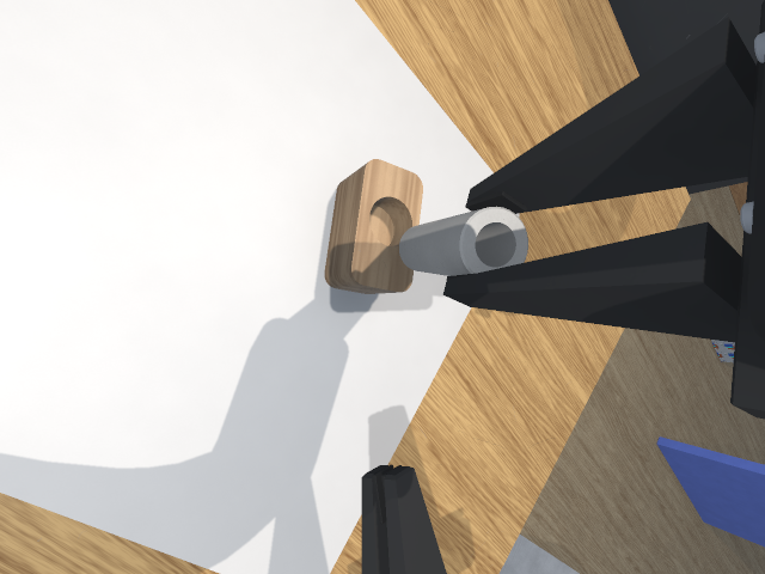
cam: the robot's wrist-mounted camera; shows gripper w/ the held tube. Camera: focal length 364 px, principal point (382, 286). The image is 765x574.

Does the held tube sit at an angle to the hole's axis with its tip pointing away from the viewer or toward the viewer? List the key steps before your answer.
If it were straight, the held tube would be seen about 37° from end-on
It's seen about 18° from end-on
Its tail end leans 37 - 18 = 19° toward the viewer, so its tip points away from the viewer
Answer: Away
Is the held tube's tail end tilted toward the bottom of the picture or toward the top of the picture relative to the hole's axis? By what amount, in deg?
Down, 2°
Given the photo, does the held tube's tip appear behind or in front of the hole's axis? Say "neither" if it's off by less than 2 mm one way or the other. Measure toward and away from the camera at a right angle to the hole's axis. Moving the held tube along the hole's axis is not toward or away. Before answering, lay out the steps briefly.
Tip at (421, 248), hole at (391, 221)
Gap along the axis ≈ 15.9 mm
Pushed straight in, it lands at (406, 251)
Its miss has a component of 5.9 px away from the viewer
Scale that way ≈ 1.32 px/mm
Offset = 5.9 / 1.32 = 4.5 mm
Answer: Behind
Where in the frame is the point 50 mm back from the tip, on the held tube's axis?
(455, 246)
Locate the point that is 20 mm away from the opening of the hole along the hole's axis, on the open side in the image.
(409, 214)
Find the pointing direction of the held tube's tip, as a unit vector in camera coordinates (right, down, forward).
[-0.21, -0.09, 0.97]
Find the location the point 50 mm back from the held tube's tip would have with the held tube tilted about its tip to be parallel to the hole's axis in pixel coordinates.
(483, 234)
